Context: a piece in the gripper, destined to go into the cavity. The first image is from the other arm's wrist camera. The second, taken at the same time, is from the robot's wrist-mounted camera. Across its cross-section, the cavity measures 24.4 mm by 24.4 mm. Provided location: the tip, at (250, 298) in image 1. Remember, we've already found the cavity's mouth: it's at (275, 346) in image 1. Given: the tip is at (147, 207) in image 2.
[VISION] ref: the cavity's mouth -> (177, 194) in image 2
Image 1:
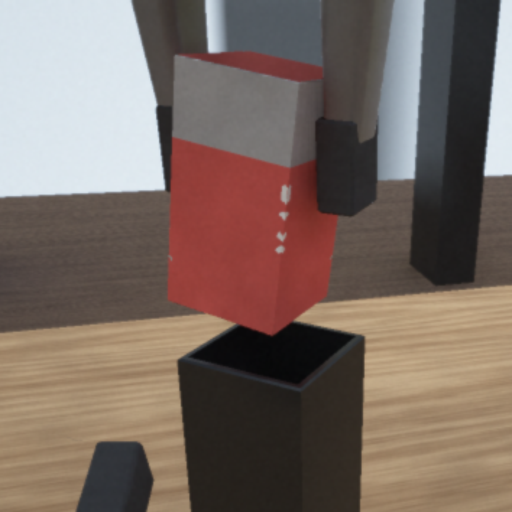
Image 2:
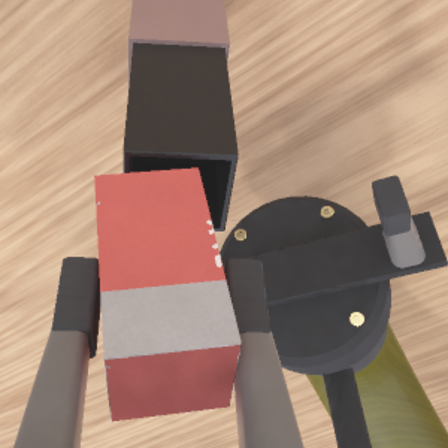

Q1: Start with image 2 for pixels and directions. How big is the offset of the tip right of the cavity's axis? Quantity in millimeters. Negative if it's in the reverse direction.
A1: -7.3

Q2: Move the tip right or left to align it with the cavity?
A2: right

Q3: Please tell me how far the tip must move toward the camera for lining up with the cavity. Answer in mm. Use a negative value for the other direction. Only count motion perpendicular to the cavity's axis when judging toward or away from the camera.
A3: -3.3

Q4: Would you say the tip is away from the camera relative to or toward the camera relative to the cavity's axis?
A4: toward

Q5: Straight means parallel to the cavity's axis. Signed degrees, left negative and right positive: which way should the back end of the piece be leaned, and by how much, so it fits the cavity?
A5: -8°

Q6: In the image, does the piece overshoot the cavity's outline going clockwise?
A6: No.

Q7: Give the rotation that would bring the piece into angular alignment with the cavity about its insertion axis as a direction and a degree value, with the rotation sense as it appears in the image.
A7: clockwise 2 deg

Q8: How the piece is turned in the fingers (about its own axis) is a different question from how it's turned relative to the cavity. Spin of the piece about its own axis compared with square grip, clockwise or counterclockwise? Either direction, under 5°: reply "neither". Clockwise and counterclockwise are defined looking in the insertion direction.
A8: neither

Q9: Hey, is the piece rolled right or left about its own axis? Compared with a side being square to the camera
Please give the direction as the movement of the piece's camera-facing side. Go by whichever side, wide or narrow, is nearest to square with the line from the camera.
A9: right

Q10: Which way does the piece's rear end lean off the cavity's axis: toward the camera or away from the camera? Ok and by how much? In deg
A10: 0°
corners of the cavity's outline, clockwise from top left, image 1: (187, 357), (256, 314), (356, 336), (298, 384)
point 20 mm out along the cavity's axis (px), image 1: (272, 250)
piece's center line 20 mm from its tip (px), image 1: (258, 203)
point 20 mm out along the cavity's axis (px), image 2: (178, 257)
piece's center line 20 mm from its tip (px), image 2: (156, 274)
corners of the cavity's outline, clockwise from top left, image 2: (129, 155), (231, 160), (220, 228), (128, 225)
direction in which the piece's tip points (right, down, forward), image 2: [-0.14, -0.68, 0.72]
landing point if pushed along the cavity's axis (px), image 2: (148, 184)
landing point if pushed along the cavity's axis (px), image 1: (252, 333)
